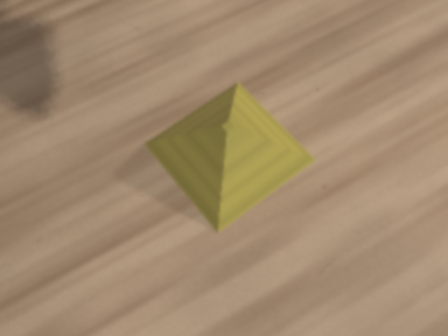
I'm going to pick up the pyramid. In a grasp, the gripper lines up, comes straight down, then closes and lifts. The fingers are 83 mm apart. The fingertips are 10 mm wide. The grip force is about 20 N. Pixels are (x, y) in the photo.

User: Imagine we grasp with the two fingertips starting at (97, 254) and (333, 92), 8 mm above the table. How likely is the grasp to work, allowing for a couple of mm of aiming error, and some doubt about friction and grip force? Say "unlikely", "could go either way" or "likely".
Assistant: unlikely
